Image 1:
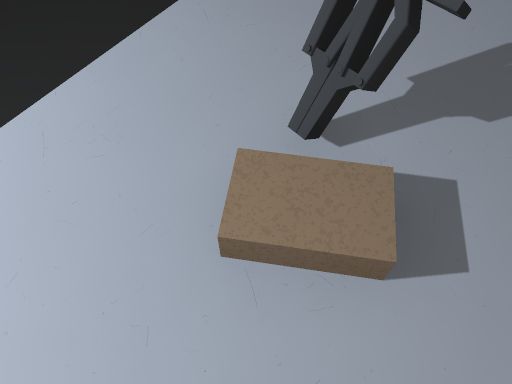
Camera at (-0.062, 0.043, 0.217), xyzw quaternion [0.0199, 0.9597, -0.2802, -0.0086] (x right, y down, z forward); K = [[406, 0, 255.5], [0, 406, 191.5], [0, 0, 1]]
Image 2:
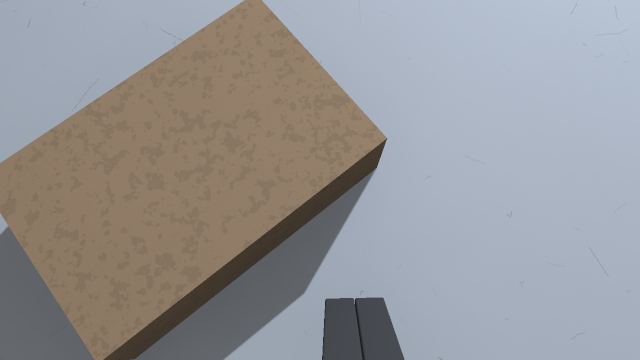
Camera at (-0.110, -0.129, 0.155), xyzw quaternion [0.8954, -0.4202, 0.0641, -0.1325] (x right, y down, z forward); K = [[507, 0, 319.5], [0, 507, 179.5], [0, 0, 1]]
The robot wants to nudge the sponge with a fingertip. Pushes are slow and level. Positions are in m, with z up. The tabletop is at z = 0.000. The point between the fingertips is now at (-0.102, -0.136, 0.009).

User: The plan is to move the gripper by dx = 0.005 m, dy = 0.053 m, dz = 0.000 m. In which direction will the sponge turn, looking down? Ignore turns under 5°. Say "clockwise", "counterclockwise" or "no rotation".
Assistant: no rotation

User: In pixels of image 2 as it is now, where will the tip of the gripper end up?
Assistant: (225, 198)
